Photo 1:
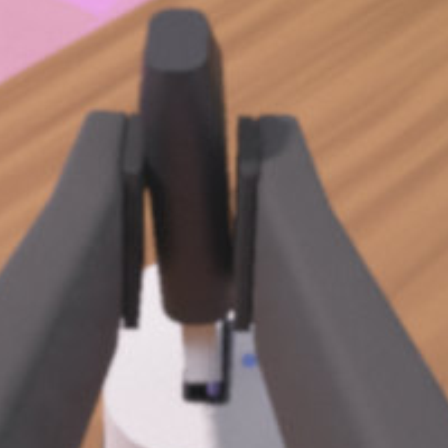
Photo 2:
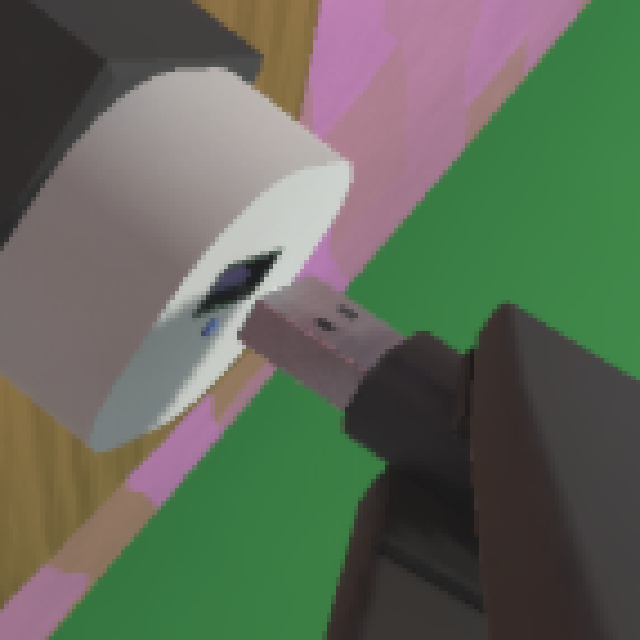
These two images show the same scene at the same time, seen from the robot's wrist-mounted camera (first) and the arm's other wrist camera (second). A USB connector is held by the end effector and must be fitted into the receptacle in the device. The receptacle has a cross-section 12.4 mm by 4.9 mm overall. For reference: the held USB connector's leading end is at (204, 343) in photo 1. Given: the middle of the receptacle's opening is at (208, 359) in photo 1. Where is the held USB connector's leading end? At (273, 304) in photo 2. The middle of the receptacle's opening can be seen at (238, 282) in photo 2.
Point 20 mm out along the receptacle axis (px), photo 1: (212, 255)
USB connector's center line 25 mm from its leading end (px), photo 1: (192, 206)
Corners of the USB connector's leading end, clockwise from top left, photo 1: (187, 305), (222, 304), (221, 382), (185, 383)
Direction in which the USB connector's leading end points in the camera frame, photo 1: [0.05, 0.79, 0.61]
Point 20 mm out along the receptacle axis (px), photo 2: (409, 418)
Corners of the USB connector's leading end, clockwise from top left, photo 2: (256, 296), (311, 272), (289, 311), (233, 338)
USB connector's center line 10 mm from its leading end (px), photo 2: (363, 365)
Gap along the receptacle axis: 4.0 mm
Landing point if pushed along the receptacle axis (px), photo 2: (239, 277)
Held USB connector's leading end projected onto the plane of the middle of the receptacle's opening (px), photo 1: (203, 362)
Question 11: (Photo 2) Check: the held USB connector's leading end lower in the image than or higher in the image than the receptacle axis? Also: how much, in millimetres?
0.4 mm higher
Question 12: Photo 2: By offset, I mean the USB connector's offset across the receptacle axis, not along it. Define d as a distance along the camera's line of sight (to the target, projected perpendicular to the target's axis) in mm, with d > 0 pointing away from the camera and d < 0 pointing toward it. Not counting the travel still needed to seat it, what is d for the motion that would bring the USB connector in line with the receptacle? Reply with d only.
0.8
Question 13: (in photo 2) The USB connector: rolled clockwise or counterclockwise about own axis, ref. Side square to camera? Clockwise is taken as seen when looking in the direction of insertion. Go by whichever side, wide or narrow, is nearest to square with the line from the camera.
Counterclockwise
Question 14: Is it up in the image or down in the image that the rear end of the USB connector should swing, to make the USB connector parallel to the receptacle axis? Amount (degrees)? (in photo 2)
4° down
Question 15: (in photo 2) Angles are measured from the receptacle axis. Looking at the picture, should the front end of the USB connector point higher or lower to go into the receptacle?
higher
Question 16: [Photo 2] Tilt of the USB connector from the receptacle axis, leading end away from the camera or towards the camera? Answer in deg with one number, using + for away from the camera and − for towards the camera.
2
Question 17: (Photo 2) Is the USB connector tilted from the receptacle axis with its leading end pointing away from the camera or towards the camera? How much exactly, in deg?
2° away
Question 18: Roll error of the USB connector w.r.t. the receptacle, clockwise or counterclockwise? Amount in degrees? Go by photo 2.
3° counterclockwise
